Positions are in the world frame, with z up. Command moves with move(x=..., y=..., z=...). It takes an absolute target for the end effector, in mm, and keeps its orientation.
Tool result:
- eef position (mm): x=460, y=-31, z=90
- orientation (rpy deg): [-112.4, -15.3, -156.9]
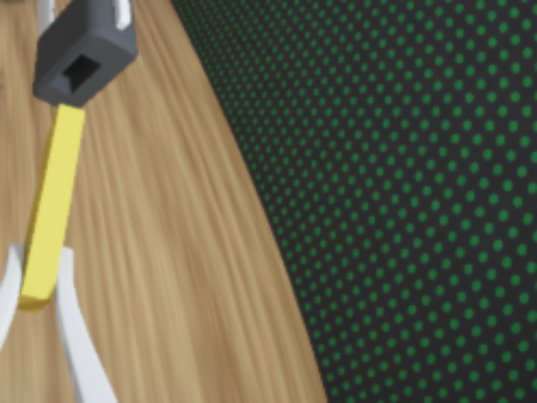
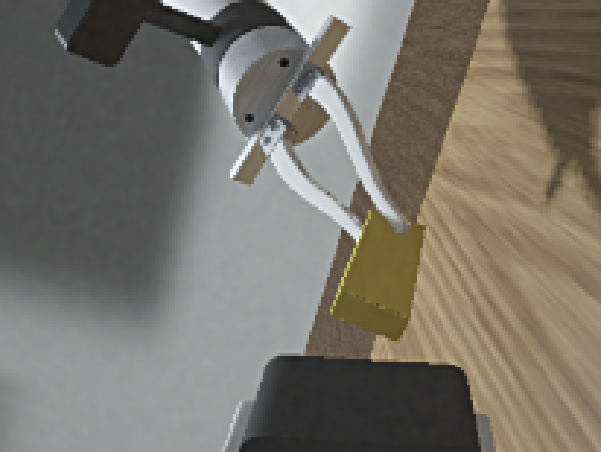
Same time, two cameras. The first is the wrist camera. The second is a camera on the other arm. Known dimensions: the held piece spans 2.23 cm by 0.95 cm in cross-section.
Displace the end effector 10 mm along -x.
move(x=450, y=-31, z=90)
